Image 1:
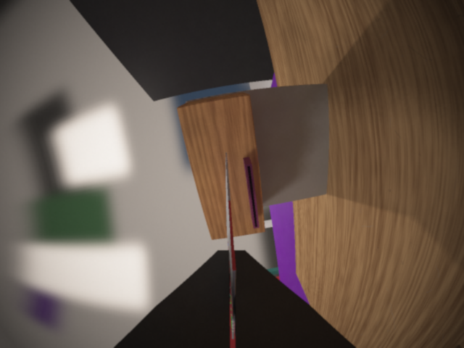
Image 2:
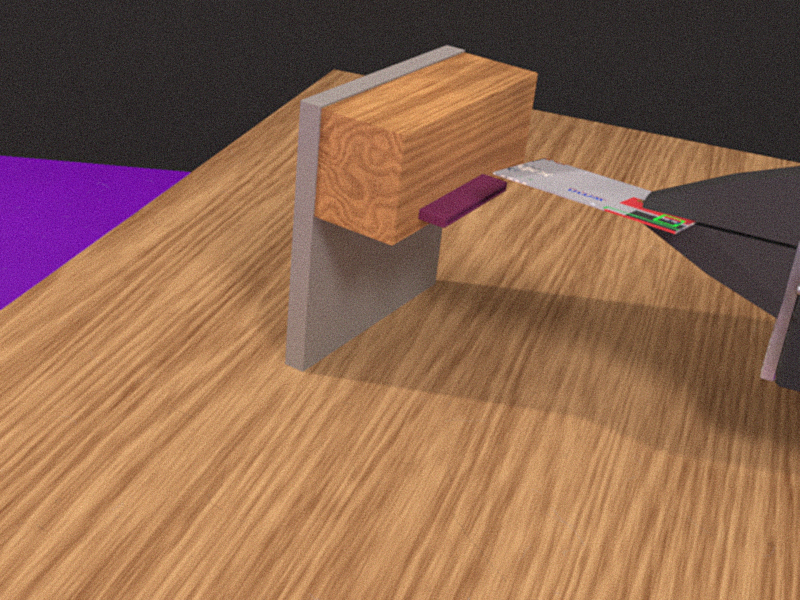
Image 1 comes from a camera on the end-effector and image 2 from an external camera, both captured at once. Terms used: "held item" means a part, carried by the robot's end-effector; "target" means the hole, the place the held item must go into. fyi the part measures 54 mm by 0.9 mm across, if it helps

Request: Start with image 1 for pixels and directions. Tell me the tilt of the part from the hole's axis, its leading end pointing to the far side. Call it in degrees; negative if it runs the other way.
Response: 0
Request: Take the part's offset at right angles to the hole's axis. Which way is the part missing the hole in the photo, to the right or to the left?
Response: It's missing it to the left.
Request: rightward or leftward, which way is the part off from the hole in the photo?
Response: leftward
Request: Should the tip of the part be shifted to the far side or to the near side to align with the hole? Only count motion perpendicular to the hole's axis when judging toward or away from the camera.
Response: Far side
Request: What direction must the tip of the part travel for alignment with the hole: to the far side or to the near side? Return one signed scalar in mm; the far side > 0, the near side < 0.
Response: 17.1
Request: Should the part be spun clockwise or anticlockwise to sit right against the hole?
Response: anticlockwise
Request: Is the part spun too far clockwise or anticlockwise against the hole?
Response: clockwise
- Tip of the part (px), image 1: (226, 190)
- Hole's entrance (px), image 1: (252, 199)
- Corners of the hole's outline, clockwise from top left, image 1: (247, 166), (250, 166), (257, 226), (255, 226)
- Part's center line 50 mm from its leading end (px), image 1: (229, 244)
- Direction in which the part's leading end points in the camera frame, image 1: [-0.05, -0.43, 0.90]
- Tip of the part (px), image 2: (519, 165)
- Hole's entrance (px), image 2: (476, 204)
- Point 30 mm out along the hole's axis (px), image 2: (534, 224)
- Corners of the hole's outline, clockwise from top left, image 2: (446, 220), (505, 185), (504, 189), (446, 224)
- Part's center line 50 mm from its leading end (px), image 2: (619, 197)
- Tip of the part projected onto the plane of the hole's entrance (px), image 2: (499, 159)
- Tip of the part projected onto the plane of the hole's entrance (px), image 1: (226, 183)
